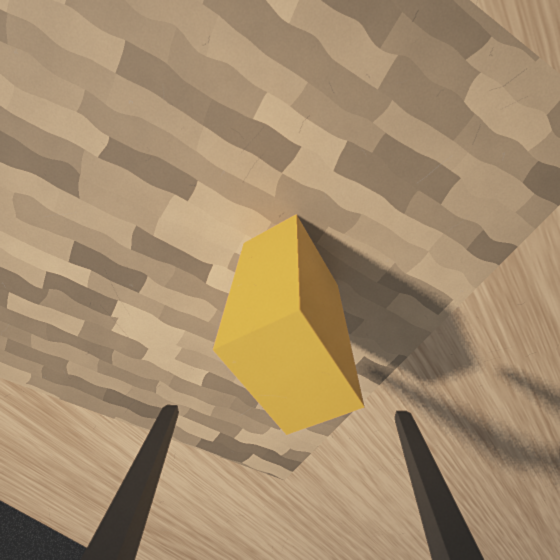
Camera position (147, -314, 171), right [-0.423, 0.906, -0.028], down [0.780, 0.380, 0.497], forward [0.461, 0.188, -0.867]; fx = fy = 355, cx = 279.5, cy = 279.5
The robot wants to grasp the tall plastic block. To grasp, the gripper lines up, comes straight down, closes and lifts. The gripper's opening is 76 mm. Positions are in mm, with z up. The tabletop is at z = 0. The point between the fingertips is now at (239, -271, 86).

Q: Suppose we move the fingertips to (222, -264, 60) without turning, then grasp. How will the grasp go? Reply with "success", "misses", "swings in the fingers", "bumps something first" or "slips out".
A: success

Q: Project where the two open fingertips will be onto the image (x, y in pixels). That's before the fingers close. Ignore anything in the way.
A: (226, 333) and (419, 337)

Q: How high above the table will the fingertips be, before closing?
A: 60 mm

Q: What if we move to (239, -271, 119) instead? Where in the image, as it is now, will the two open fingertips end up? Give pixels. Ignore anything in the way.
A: (144, 507) and (426, 516)

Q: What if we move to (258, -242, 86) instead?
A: (236, 461) and (431, 467)
